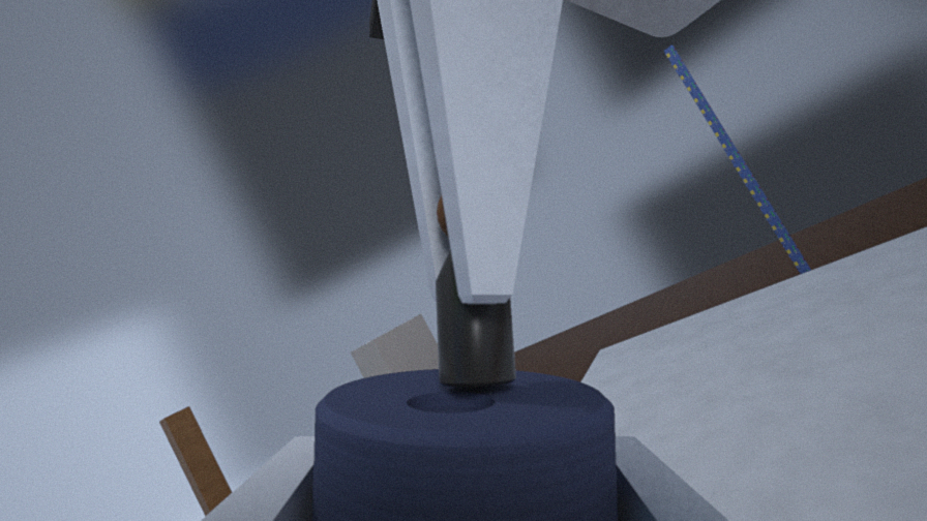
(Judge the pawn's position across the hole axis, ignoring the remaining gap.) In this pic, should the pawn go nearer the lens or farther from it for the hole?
Nearer

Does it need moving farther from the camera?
No.

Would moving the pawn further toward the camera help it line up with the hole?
Yes

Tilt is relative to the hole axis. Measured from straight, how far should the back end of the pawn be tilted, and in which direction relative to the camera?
6°, toward the camera

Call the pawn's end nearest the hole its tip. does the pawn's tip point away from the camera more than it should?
no

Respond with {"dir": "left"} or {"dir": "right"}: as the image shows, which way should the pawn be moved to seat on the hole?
{"dir": "left"}

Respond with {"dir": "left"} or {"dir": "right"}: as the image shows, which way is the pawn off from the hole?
{"dir": "right"}

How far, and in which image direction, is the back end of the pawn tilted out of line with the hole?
3° to the left
